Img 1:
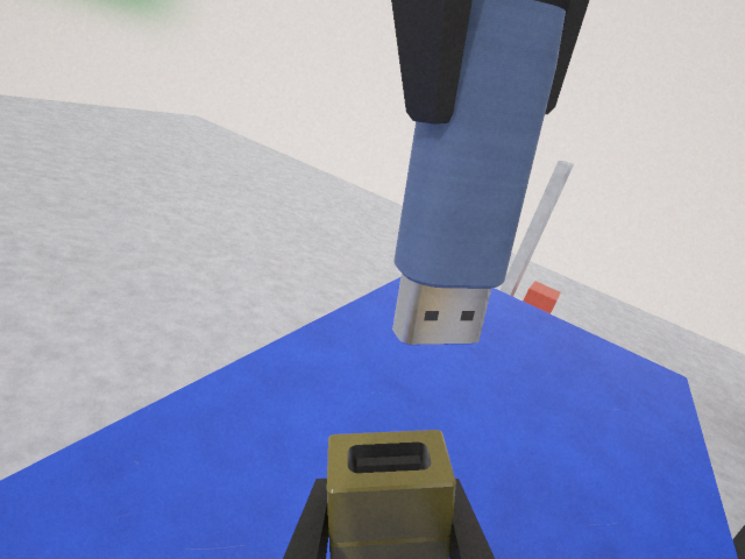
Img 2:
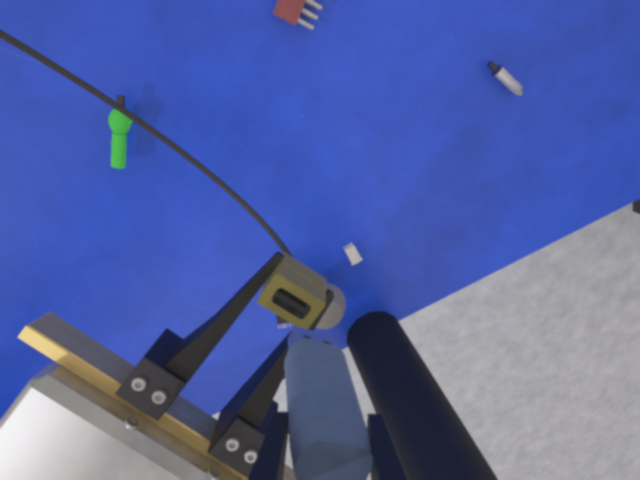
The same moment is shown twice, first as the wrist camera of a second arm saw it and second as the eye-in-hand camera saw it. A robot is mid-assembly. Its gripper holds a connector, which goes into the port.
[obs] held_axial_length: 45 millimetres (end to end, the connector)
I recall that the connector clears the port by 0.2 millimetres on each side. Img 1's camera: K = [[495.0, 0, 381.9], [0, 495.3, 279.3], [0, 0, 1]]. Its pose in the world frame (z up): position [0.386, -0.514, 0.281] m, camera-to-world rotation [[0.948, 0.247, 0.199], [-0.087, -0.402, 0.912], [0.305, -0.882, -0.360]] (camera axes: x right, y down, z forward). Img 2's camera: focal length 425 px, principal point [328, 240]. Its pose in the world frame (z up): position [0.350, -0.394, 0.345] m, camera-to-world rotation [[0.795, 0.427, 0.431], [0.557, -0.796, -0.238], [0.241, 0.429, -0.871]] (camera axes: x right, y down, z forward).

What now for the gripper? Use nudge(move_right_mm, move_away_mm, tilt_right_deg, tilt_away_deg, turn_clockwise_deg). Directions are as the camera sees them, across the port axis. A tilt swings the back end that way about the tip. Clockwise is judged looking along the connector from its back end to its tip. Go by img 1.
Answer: nudge(-6.6, -4.0, -7, -4, 13)

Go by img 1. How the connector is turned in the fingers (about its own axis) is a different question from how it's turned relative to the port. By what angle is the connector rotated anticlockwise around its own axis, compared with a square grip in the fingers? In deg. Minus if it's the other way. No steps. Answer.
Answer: -20.6
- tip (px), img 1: [435, 335]
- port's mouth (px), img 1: [388, 457]
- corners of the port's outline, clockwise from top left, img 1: [347, 445], [426, 441], [432, 469], [347, 473]
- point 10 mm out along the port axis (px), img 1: [389, 407]
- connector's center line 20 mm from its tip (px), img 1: [461, 207]
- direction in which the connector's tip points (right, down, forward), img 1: [-0.14, 0.93, 0.34]
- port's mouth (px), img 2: [291, 303]
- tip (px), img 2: [311, 339]
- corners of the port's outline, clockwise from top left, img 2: [279, 285], [313, 307], [302, 321], [269, 300]
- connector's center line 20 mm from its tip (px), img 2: [319, 383]
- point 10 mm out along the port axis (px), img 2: [288, 317]
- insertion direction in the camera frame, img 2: [0.01, -0.28, 0.96]
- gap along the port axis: 2.1 cm
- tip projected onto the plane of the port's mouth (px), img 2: [313, 308]
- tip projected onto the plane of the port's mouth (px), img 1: [429, 442]
